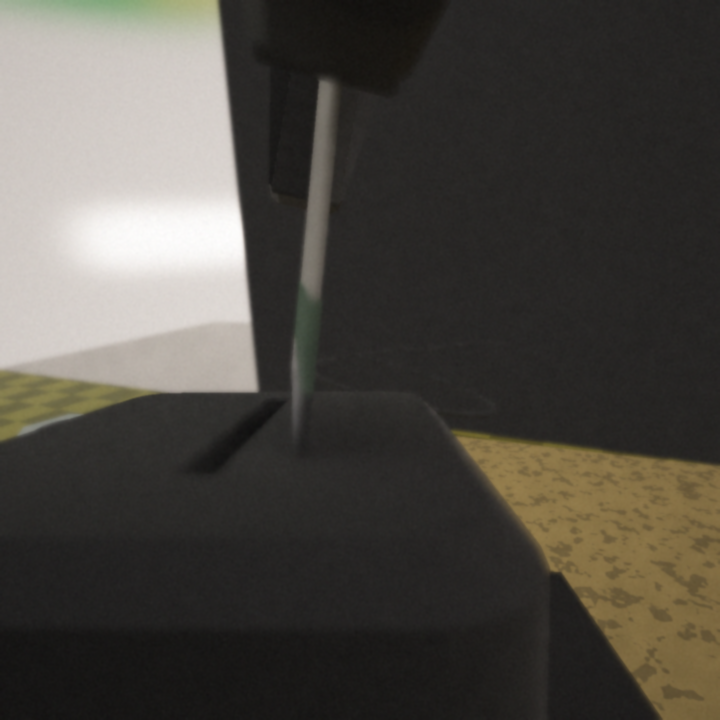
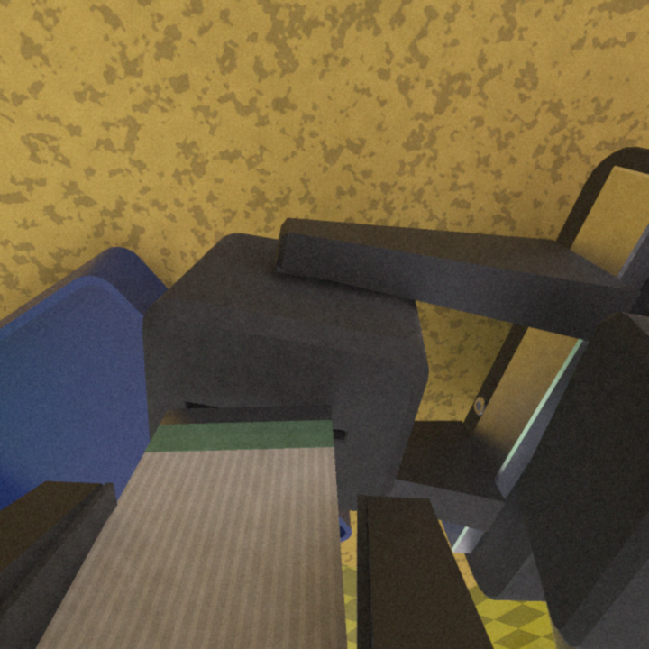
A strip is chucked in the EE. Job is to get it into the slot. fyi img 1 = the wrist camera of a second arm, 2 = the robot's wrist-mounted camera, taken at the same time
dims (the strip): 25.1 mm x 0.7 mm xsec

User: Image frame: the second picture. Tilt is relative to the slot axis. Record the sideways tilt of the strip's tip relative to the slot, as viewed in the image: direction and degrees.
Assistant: Left, 5°
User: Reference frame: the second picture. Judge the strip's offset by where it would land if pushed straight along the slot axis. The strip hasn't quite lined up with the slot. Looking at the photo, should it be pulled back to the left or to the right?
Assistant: It should be pulled back to the right.
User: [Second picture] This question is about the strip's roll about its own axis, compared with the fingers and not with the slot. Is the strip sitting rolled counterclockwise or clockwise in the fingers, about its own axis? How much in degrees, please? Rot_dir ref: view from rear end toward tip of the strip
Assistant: 0 deg
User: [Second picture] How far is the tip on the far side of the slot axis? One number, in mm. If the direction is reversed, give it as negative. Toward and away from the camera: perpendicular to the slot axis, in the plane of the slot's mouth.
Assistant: -3.3
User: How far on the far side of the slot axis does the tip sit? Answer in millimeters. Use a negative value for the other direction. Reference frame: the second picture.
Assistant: -3.3
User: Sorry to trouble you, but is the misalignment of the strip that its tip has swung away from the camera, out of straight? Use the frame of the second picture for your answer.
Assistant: Yes
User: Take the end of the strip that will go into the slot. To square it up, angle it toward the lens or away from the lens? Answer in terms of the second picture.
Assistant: Toward the lens
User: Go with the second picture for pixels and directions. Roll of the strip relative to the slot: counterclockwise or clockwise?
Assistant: Counterclockwise
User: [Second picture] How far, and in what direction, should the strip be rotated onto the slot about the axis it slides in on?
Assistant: 10 degrees clockwise
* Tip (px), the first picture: [296, 398]
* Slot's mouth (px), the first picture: [249, 423]
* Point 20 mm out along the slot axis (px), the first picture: [243, 185]
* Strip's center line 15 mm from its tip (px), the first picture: [313, 228]
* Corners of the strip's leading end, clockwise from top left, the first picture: [291, 368], [297, 368], [305, 452], [294, 451]
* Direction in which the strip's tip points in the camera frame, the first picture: [-0.12, 0.98, 0.18]
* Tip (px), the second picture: [249, 408]
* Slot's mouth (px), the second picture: [264, 422]
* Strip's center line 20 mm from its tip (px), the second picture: [225, 510]
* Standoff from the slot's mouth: 1.8 mm
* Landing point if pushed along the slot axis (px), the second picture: [252, 401]
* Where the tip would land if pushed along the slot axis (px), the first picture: [297, 418]
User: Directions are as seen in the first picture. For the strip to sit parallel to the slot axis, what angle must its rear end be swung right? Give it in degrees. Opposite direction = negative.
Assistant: -6
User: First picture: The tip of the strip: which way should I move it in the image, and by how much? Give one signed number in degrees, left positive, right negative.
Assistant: -6°
